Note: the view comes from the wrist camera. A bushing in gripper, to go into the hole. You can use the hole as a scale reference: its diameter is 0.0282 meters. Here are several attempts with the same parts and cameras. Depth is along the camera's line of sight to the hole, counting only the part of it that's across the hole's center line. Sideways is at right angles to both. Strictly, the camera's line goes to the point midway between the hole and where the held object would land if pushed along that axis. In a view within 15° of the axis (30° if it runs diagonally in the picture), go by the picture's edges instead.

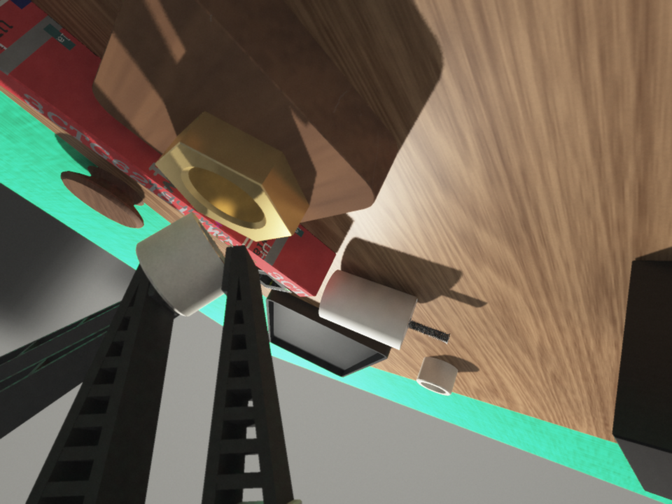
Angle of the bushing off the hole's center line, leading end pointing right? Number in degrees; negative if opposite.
25

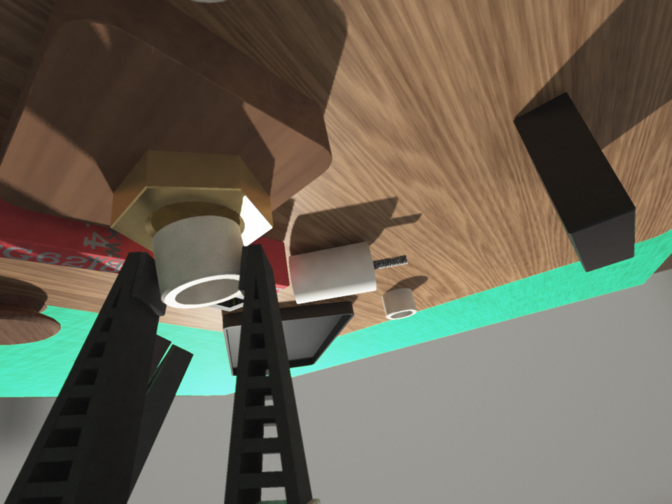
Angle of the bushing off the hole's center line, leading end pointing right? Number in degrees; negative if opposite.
-9

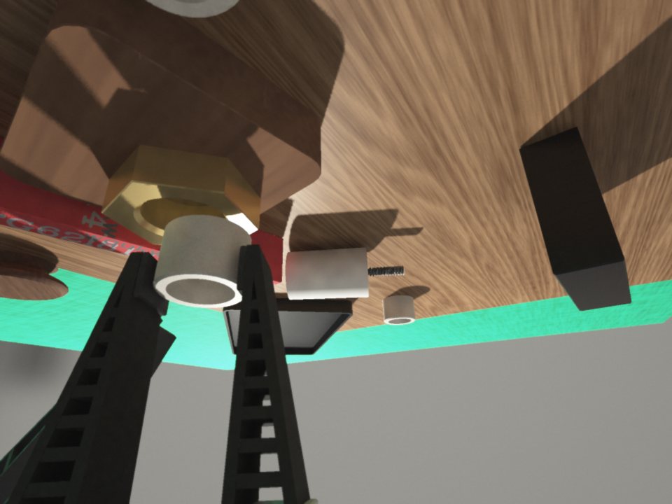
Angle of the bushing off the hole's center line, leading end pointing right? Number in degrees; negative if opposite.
1

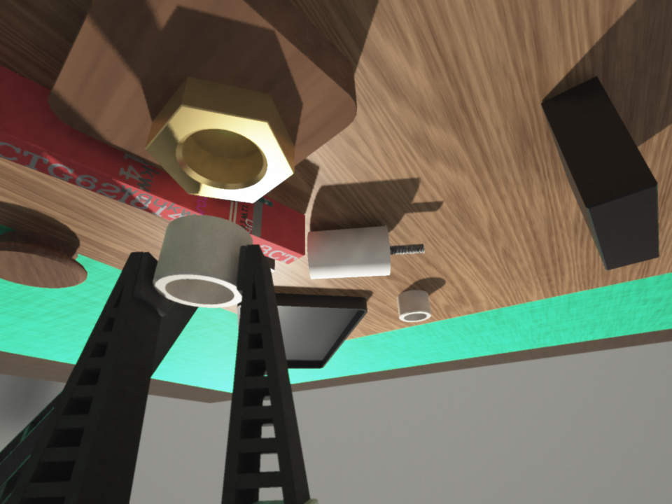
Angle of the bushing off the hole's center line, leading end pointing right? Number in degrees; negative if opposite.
2

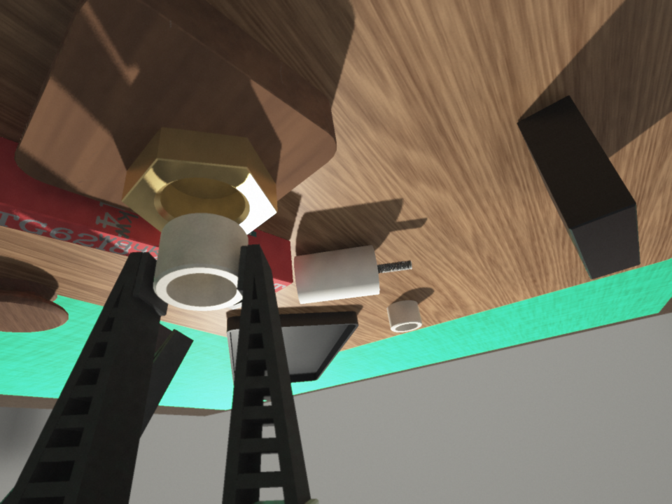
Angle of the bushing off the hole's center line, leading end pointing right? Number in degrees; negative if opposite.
1

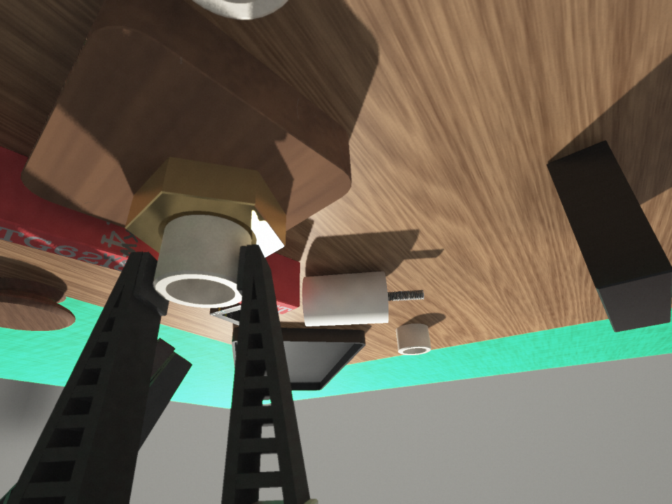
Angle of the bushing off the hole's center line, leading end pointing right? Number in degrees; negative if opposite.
0

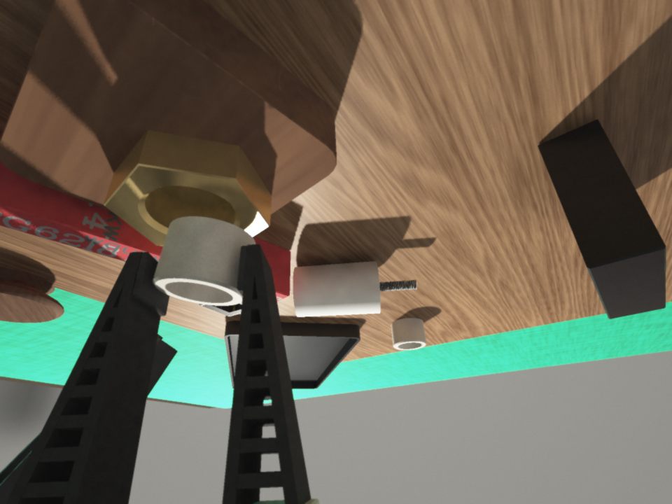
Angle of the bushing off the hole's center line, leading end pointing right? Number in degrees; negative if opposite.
5

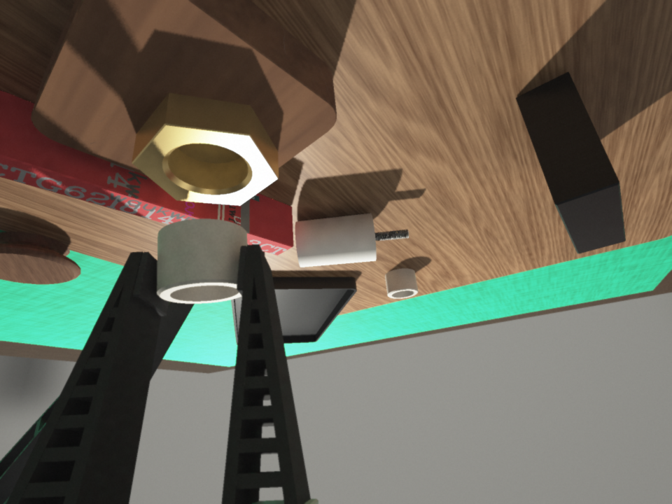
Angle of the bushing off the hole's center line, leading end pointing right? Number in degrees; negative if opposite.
-5
